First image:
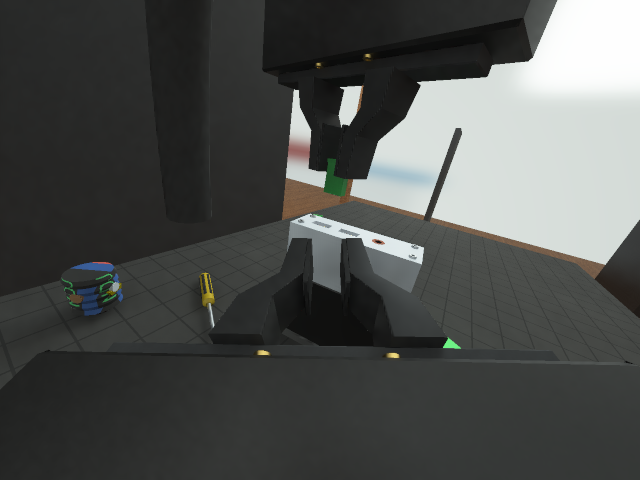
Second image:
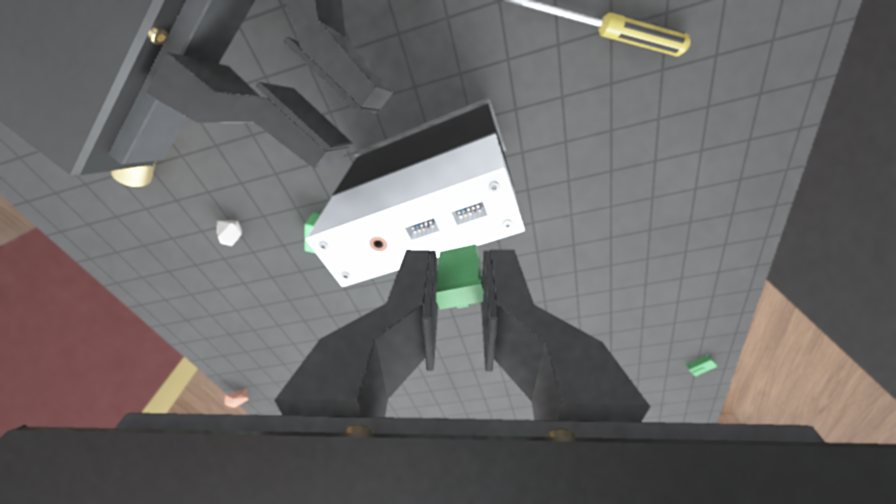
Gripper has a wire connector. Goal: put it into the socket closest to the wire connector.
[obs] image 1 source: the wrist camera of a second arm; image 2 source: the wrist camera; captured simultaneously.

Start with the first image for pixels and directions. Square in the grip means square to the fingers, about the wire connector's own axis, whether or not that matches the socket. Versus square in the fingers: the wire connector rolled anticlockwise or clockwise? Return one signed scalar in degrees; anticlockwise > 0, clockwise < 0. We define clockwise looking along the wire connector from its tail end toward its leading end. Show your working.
Across its leading end, its midline runs from (325, 191) to (342, 196)
Square in the fingers, that would run from (327, 191) to (341, 196)
So it's rolled about 15° anticlockwise
Final answer: 15
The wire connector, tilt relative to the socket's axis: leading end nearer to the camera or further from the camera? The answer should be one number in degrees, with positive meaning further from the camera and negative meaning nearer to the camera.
0
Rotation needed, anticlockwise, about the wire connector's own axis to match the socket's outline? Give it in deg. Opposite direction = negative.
6
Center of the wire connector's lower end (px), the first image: (334, 193)
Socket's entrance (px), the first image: (321, 224)
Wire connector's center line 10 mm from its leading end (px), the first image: (336, 178)
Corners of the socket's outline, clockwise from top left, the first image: (311, 222), (315, 220), (332, 225), (328, 228)
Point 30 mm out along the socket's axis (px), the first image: (329, 181)
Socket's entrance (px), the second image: (469, 213)
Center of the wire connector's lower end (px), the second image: (460, 254)
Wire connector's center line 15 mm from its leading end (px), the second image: (459, 282)
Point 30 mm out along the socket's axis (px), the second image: (471, 260)
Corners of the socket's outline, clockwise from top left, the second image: (450, 211), (483, 200), (488, 215), (456, 226)
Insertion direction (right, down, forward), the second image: [0.03, -0.59, 0.80]
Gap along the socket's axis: 22.8 mm
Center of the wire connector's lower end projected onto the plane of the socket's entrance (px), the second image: (460, 220)
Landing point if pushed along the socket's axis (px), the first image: (328, 225)
